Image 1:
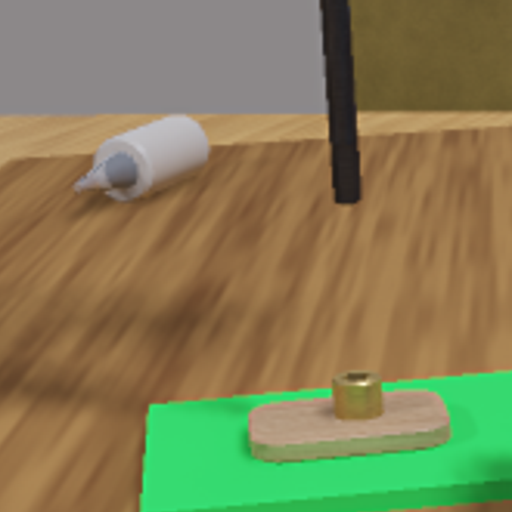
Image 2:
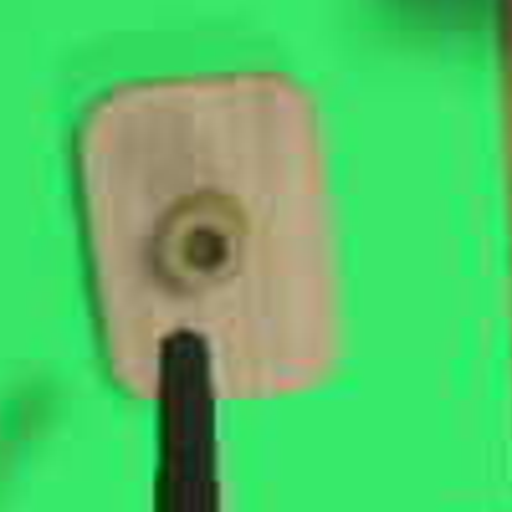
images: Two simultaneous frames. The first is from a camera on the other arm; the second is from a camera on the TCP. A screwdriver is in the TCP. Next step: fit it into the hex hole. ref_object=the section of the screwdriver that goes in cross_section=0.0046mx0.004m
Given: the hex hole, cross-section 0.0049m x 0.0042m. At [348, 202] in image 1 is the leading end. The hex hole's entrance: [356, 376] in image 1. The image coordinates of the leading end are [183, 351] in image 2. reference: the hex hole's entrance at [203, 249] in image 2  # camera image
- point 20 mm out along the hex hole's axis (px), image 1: [346, 259]
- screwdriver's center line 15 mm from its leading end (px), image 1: [341, 110]
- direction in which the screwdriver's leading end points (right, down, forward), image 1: [0.07, 0.93, 0.37]
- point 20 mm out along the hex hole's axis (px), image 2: [191, 321]
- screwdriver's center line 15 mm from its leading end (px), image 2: [185, 418]
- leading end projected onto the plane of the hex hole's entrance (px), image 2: [203, 240]
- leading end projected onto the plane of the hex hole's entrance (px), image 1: [361, 376]
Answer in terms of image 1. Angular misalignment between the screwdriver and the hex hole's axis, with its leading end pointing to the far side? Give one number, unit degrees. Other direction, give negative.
4
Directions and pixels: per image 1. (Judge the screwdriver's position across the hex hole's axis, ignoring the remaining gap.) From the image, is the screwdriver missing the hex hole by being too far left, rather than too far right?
No
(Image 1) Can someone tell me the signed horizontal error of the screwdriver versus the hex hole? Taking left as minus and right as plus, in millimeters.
+0.9 mm
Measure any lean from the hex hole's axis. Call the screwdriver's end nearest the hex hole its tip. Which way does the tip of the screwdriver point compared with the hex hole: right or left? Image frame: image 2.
Left
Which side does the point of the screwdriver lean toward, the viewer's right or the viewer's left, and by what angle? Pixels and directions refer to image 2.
The viewer's left, 4°
